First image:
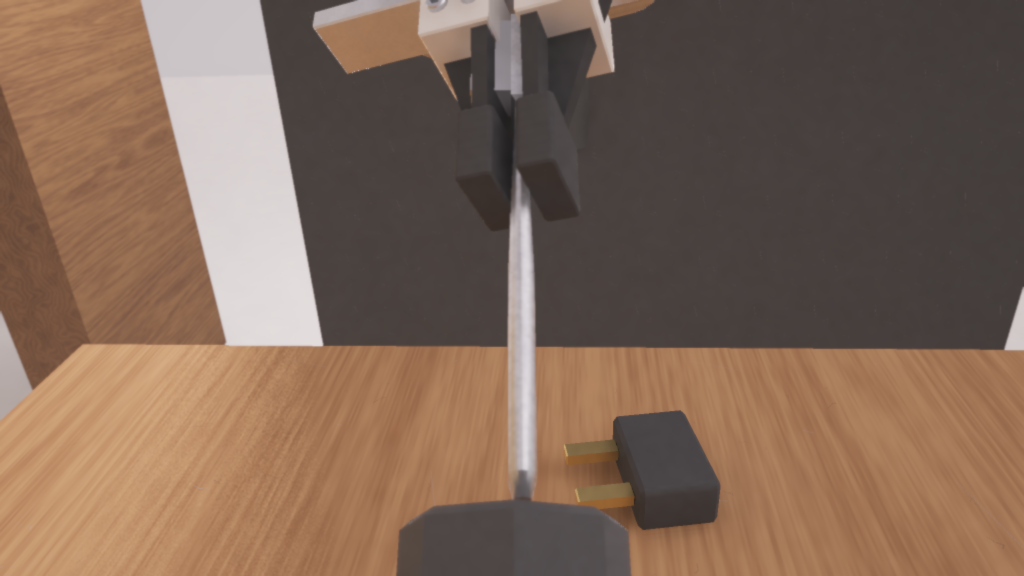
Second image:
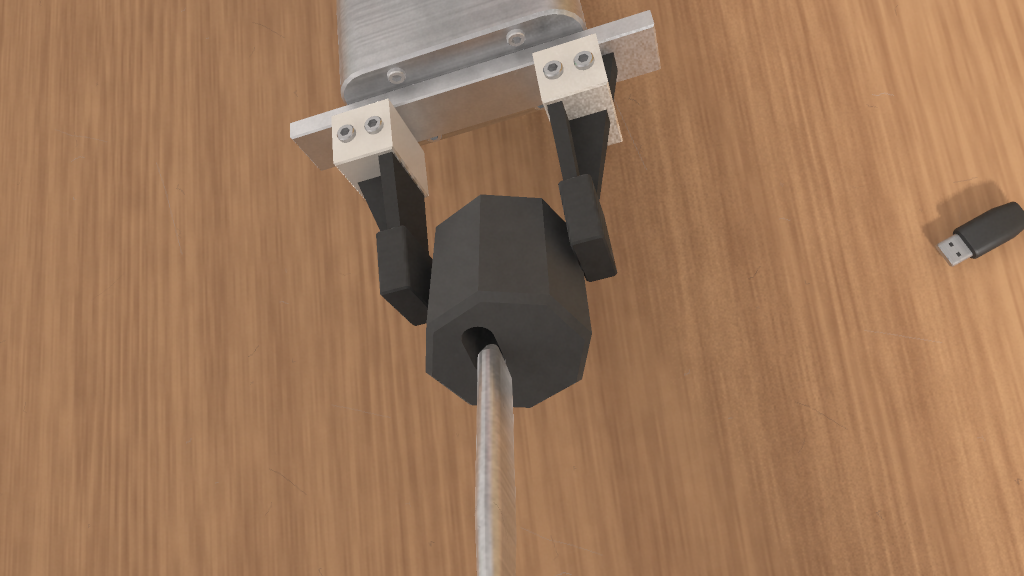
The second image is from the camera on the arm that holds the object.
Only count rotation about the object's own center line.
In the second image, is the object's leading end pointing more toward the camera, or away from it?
Away

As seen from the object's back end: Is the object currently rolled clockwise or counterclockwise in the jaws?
Counterclockwise

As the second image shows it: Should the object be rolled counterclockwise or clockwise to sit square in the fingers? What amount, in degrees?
19° clockwise

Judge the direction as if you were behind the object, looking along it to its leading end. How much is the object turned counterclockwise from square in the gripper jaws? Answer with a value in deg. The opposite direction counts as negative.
19
